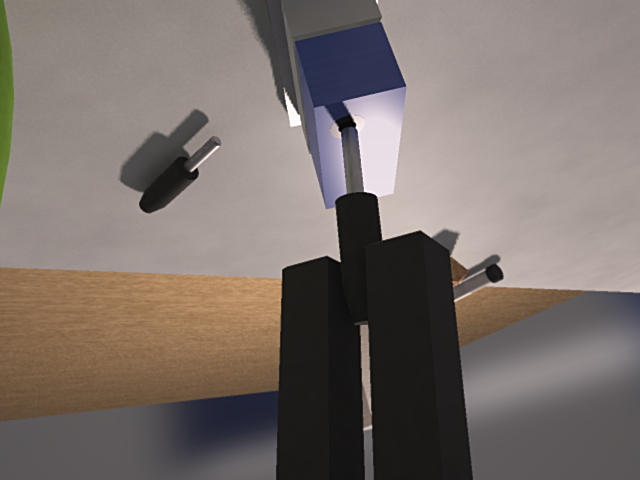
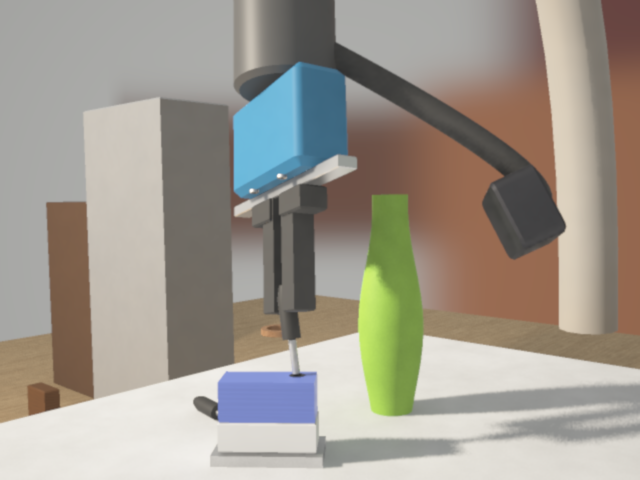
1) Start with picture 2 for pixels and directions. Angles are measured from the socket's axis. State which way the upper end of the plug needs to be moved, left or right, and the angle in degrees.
Right, 6.4 degrees
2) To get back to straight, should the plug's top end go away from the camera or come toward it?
Toward
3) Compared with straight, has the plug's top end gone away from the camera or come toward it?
Away
